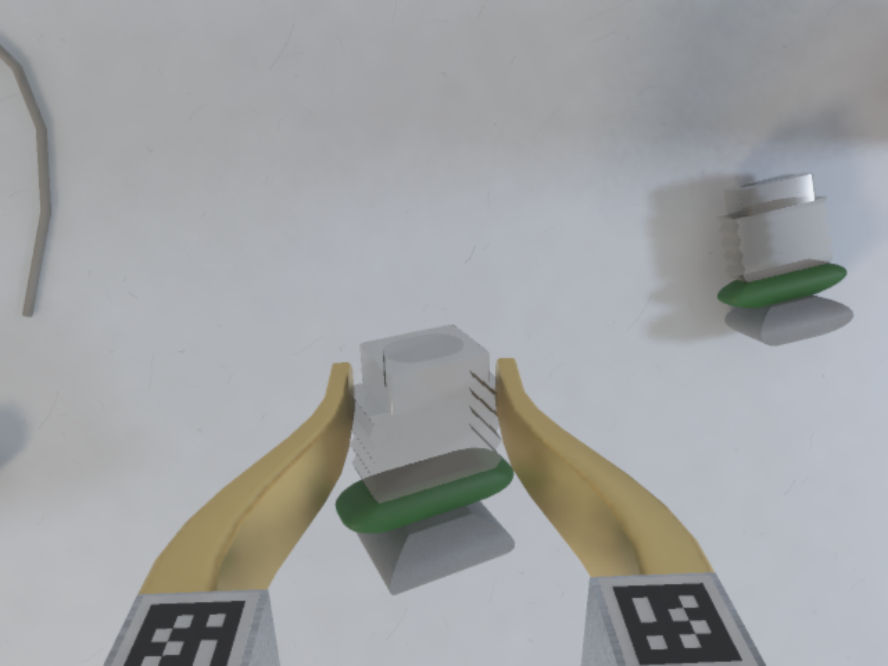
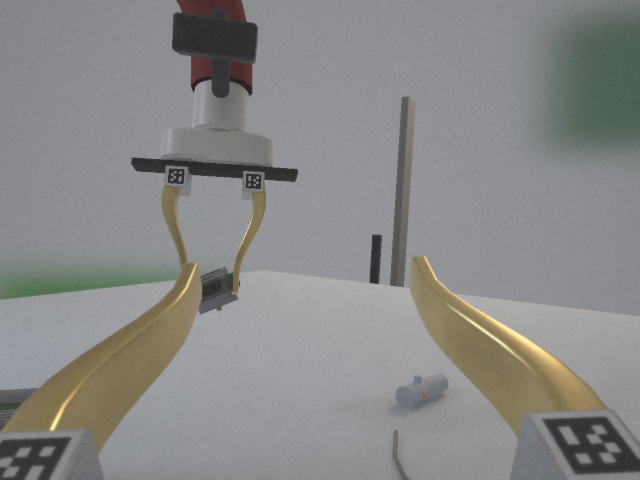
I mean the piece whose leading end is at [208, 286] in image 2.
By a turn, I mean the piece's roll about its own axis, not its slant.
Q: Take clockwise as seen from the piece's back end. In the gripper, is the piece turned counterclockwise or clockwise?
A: Clockwise
